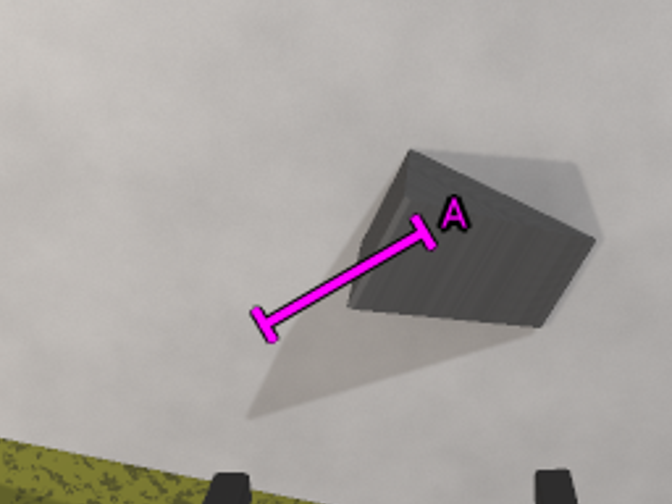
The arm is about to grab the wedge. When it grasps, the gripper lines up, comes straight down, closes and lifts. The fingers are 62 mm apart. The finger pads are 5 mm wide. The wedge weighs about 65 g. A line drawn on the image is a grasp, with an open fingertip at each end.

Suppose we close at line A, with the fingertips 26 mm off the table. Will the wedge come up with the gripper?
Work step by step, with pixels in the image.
Open fingertips: (264, 324) and (423, 232)
Way in: a finger hits the wedge at (418, 241).
Answer: No
